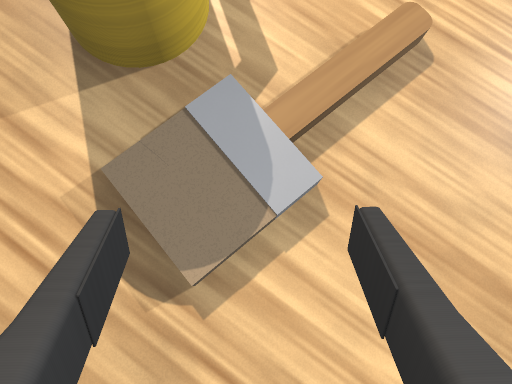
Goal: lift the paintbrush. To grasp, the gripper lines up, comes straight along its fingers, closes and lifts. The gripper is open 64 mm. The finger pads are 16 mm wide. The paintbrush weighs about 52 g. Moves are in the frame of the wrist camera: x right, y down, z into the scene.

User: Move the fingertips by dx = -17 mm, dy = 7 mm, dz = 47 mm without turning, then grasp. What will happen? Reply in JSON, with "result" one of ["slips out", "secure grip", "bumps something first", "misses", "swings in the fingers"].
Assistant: {"result": "slips out"}
